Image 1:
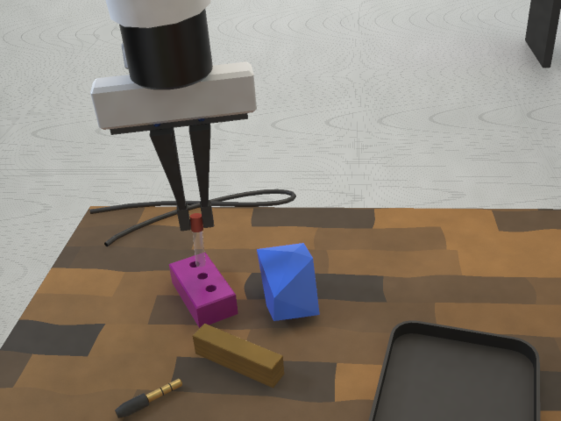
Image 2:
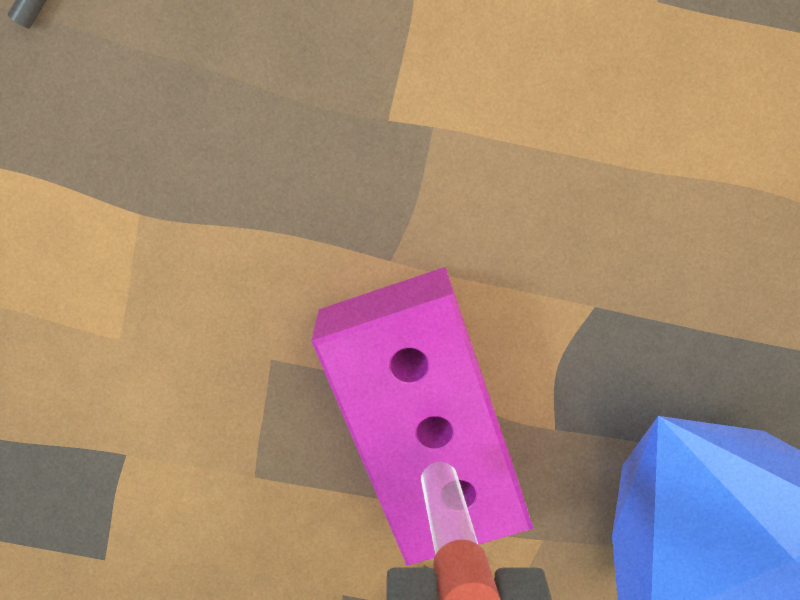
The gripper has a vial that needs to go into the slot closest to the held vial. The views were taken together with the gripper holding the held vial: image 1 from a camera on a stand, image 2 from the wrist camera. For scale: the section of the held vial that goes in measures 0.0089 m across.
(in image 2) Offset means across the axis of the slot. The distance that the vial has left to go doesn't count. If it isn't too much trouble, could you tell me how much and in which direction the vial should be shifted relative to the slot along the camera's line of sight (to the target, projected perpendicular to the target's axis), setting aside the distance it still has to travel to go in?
3 mm toward the camera
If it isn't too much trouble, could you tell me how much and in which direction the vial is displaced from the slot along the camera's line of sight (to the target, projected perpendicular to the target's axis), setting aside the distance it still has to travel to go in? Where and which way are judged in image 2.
3 mm away from the camera
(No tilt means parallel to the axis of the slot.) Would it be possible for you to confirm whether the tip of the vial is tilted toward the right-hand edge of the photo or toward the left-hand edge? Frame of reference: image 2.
It is tilted toward the left-hand edge.
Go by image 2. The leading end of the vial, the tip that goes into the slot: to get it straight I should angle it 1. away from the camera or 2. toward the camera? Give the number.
2
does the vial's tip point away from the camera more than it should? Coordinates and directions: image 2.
yes
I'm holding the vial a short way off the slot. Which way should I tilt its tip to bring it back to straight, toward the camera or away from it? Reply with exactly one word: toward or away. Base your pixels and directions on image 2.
toward
